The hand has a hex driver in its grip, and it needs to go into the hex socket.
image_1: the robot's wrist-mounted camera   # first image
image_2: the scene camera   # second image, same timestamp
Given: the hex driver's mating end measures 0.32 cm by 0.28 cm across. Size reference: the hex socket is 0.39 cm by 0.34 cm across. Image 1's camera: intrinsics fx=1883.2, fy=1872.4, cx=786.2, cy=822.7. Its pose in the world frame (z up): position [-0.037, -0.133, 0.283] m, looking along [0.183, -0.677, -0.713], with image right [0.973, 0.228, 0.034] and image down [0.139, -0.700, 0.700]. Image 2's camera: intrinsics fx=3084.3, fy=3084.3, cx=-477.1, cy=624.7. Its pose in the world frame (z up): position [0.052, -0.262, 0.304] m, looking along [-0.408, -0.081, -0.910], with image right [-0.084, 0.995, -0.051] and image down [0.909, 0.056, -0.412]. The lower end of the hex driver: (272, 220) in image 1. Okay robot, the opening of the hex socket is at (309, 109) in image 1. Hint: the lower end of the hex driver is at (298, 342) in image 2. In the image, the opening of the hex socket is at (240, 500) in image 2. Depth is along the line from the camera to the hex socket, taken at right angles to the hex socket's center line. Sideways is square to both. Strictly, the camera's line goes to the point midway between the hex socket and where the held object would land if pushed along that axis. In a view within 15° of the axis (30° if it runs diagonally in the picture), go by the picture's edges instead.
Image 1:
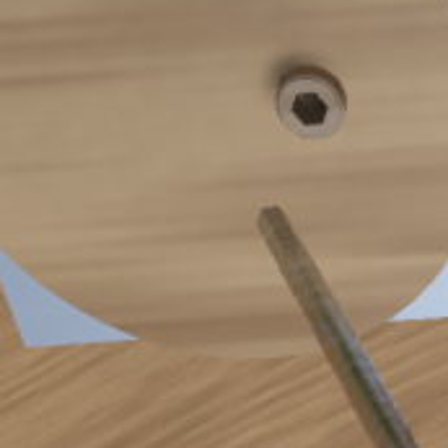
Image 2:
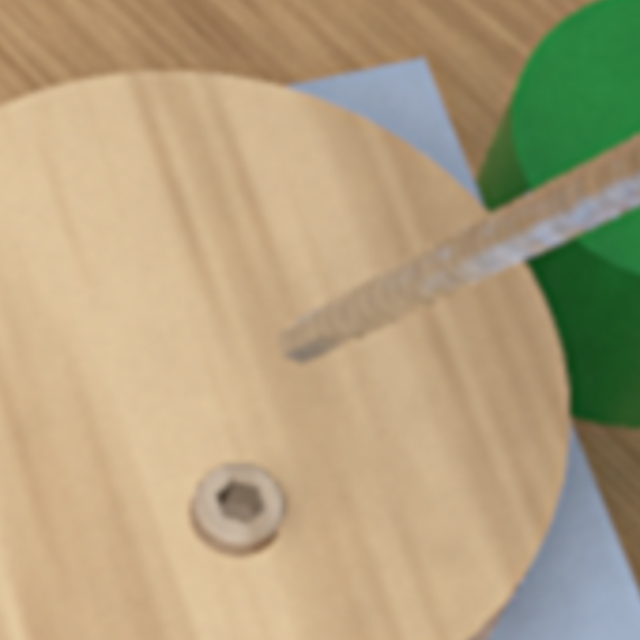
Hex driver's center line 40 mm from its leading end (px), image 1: (377, 412)
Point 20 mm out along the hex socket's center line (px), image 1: (279, 195)
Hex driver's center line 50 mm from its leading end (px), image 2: (564, 208)
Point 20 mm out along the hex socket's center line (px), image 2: (285, 376)
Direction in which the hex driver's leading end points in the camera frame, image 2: [-0.04, 0.06, 1.00]
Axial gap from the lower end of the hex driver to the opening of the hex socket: 25.2 mm
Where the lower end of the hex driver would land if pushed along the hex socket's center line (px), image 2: (241, 501)
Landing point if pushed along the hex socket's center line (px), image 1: (310, 108)
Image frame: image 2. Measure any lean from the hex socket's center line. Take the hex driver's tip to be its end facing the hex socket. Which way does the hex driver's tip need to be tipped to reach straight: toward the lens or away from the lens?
Toward the lens, by 18°.
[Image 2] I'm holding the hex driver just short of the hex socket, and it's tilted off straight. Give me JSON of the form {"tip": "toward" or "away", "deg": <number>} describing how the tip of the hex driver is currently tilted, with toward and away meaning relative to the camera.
{"tip": "away", "deg": 18}
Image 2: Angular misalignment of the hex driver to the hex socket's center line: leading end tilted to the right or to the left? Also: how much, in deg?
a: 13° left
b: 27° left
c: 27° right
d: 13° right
a
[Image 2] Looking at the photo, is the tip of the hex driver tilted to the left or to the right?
To the left.
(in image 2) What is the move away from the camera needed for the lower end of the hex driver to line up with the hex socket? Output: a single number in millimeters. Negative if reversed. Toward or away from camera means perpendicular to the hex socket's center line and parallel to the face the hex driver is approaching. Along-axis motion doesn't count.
0.1
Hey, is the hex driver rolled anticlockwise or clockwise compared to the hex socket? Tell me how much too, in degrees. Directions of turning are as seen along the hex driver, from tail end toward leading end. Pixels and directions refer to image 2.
Clockwise, 3°
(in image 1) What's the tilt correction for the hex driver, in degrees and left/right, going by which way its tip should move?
18° right
